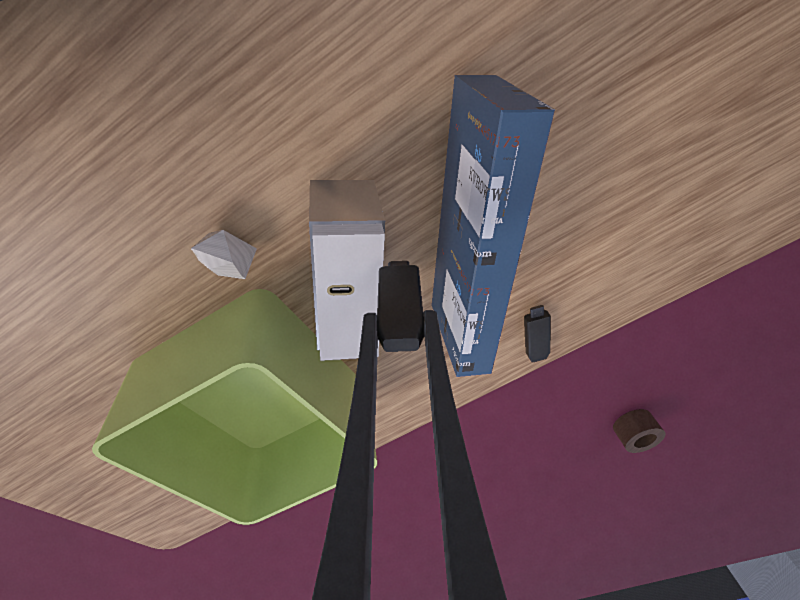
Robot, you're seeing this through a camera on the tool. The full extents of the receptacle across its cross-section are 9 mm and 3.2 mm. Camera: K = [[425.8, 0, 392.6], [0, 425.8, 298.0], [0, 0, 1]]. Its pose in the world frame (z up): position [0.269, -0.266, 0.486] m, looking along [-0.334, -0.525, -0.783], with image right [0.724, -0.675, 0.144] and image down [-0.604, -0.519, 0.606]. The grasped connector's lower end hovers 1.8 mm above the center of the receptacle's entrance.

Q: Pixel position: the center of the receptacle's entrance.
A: (340, 290)
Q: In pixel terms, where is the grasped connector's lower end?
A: (398, 263)
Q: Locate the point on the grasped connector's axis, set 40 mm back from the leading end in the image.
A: (400, 332)
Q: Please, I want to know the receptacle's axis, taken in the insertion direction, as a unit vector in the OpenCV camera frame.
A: [-0.14, -0.61, 0.78]
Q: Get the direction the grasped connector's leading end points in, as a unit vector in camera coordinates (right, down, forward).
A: [0.00, -0.61, 0.79]
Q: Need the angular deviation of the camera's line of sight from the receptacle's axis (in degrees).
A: 36 degrees
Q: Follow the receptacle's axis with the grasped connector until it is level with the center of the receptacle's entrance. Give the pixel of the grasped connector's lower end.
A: (398, 260)
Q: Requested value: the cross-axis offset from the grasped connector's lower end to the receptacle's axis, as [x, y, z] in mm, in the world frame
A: [-25.1, 7.2, 0.0]
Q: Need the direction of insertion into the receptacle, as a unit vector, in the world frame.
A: [0.00, 0.00, -1.00]
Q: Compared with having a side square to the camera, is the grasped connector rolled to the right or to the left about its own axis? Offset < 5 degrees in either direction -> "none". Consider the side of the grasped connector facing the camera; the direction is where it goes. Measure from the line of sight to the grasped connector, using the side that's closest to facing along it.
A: none
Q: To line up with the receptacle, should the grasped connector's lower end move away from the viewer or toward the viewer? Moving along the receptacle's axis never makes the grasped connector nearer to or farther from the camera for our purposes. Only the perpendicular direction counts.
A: Away
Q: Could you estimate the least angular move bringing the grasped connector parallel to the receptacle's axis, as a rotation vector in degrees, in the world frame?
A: [6, 6, 0]
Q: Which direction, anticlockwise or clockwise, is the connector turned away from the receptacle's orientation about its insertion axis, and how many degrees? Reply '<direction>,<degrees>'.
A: anticlockwise,6
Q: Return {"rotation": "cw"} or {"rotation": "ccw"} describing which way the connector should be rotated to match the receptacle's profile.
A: {"rotation": "cw"}
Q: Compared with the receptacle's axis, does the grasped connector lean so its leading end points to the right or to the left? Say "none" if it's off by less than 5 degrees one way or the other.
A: Right
